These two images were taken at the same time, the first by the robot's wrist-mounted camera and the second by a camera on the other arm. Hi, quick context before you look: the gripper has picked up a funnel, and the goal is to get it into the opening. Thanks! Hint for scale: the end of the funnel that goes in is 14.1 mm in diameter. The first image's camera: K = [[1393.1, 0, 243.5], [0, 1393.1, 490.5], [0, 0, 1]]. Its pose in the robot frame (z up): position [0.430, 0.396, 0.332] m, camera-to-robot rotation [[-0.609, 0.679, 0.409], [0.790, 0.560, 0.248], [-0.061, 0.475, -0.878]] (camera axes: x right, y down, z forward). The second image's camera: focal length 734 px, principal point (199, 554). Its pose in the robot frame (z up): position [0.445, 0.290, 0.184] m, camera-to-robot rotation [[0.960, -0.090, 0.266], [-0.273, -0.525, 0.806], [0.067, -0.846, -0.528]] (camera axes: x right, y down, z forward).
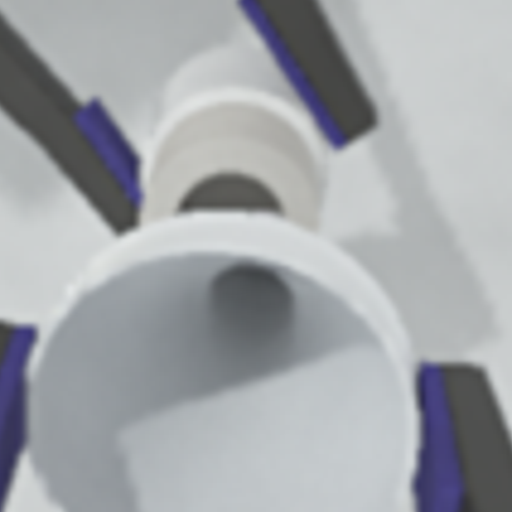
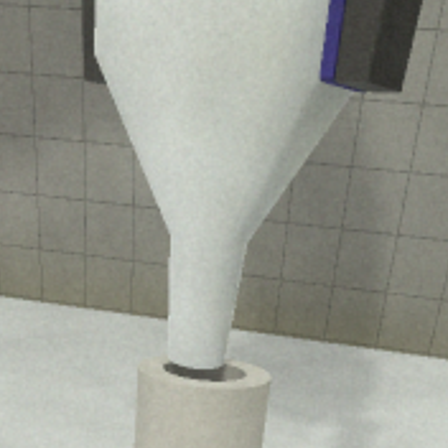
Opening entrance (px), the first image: (230, 225)
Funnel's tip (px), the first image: (263, 250)
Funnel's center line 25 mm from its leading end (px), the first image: (246, 316)
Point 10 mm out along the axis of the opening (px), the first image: (227, 253)
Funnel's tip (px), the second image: (195, 359)
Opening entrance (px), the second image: (204, 370)
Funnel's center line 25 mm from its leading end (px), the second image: (210, 223)
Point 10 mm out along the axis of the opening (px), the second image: (209, 316)
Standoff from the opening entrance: 1 mm
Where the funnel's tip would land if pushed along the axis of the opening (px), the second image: (195, 362)
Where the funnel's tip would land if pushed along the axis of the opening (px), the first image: (263, 248)
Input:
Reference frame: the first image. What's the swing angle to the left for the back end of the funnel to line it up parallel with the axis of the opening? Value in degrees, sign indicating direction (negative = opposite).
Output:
-4.1
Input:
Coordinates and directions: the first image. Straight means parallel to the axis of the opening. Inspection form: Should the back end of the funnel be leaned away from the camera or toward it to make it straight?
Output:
The back end should be leaned 3.0° away from the camera.
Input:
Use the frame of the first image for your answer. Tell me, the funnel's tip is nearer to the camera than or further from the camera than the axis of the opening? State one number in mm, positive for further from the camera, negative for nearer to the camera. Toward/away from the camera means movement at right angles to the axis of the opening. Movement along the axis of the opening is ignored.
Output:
3
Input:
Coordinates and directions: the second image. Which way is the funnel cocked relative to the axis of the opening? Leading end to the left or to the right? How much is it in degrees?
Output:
1.3 degrees left
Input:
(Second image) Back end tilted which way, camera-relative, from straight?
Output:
Toward the camera.
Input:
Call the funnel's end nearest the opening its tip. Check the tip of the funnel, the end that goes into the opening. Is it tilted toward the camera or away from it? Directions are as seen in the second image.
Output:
Away from it
